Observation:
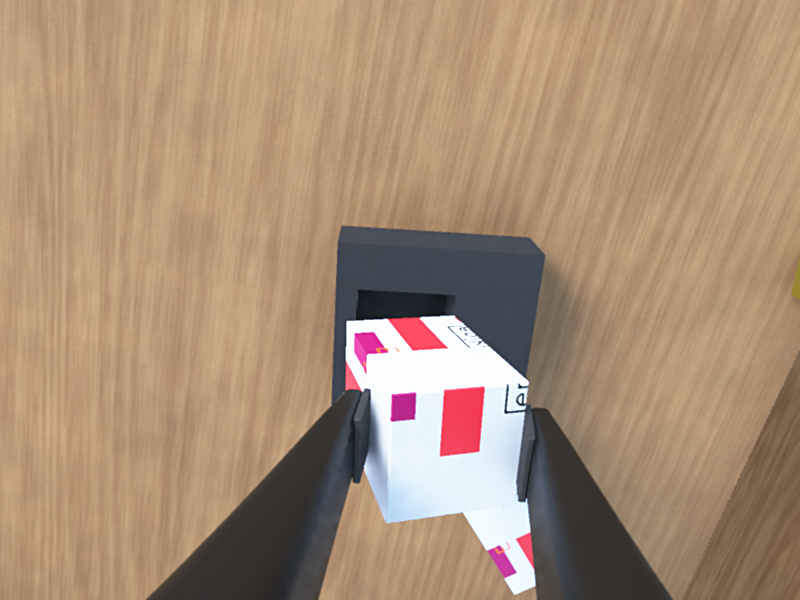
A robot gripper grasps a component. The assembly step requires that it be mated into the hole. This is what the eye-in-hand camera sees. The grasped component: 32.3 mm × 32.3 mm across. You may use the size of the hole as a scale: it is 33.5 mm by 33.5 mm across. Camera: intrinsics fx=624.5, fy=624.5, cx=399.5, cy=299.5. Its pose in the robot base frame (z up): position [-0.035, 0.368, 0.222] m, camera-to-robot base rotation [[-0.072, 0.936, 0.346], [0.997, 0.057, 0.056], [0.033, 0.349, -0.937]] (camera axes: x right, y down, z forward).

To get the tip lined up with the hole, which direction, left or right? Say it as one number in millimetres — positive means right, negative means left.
2.1
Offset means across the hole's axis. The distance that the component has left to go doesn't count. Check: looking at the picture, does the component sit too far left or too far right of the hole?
Too far left
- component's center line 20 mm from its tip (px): x=419, y=398
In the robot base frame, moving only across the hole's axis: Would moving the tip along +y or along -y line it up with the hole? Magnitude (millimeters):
2.6 mm +y
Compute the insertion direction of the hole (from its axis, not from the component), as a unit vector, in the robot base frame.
[0.00, 0.00, -1.00]
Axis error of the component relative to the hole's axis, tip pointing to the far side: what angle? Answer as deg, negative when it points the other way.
2
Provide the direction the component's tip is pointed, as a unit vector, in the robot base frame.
[0.07, -0.24, -0.97]
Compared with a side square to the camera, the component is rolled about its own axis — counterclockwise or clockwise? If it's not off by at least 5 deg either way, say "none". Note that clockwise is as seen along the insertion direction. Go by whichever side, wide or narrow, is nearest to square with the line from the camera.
clockwise
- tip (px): x=399, y=369
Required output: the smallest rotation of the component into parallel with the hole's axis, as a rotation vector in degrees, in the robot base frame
[14, 4, 0]
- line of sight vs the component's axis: 28 deg
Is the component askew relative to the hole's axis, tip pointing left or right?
left
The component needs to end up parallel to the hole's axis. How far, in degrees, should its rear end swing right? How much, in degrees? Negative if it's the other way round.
-14
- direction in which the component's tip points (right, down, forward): [-0.27, -0.29, 0.92]
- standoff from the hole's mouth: 31.7 mm
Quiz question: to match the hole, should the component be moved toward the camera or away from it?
Away from it
